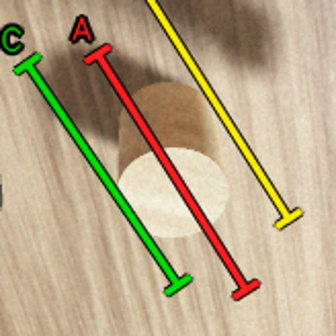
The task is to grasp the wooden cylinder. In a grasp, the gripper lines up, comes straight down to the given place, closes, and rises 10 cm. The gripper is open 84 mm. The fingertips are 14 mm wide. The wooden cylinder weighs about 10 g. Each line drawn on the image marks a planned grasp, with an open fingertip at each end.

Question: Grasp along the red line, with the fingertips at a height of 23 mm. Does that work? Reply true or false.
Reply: true
